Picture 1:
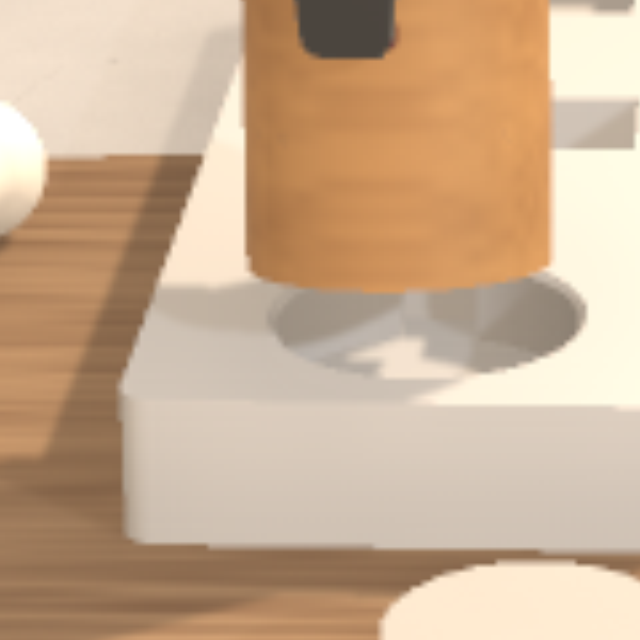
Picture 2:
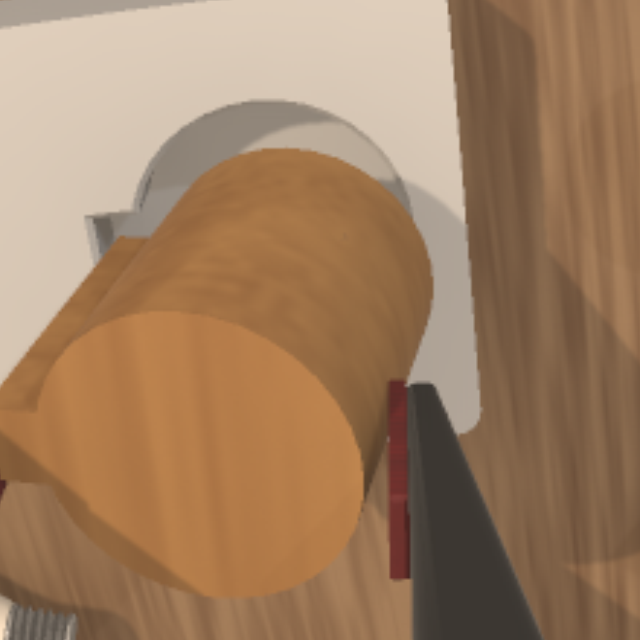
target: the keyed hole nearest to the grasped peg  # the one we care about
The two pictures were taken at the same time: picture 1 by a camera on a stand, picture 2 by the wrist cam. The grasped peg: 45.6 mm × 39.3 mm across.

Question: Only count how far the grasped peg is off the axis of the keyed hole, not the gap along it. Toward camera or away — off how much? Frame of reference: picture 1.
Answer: 3.4 mm toward the camera.
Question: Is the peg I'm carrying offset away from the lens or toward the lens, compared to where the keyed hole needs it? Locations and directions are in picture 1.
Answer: It's offset toward the lens.
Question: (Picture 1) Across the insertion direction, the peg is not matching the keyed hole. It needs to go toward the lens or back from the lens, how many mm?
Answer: Back from the lens, 3.4 mm.
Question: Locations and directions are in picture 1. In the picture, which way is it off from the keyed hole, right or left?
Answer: left
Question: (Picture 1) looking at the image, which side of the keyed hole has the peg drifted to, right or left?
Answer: left
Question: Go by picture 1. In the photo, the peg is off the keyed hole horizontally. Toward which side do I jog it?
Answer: The right side
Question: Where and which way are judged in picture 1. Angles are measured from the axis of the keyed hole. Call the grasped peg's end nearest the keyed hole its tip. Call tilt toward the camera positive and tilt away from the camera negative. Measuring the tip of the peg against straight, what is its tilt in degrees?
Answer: +11.2°
